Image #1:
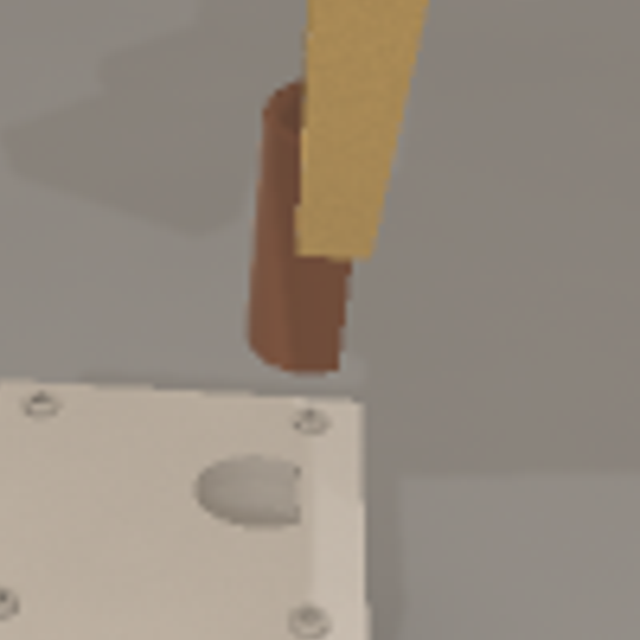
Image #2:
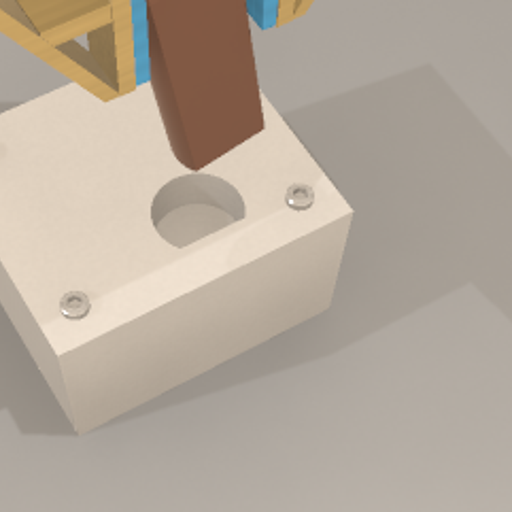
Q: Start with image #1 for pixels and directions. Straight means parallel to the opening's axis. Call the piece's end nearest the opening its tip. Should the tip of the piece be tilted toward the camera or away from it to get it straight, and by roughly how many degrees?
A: Toward the camera, 12°
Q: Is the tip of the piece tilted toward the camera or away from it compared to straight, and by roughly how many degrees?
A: Away from the camera, 12°
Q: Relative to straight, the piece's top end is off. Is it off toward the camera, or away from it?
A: toward
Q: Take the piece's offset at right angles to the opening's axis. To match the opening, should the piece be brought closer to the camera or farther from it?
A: Closer
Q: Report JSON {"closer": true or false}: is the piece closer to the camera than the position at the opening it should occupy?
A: {"closer": false}
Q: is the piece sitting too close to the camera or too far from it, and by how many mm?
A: too far from the camera, 0.6 mm
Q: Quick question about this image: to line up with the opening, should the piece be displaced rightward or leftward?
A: It should be displaced leftward.
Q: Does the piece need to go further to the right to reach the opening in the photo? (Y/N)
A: N
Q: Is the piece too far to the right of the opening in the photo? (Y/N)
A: Y
